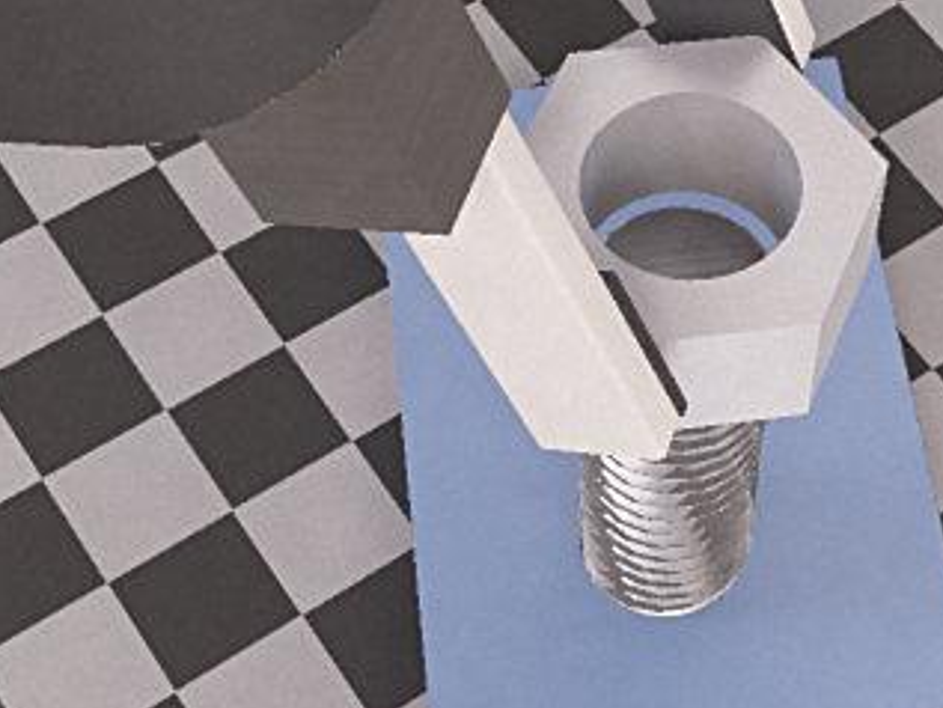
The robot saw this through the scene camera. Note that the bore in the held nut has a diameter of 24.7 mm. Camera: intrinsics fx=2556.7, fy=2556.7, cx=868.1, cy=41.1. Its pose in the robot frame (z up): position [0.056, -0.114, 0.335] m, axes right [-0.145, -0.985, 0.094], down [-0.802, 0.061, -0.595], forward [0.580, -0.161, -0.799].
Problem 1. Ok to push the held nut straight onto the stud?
Yes. It's lined up and straight, so guide it straight on.

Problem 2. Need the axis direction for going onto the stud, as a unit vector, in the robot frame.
[0.00, 0.00, -1.00]

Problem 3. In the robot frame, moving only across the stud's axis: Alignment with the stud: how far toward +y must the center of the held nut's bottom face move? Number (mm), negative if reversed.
+0.3
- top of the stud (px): (681, 286)
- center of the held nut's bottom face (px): (684, 280)
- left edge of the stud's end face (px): (588, 281)
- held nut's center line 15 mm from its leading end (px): (689, 210)
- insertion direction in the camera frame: [-0.09, 0.59, 0.80]
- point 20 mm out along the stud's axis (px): (687, 193)
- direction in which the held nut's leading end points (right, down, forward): [-0.09, 0.59, 0.80]
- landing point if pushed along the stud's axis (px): (683, 287)
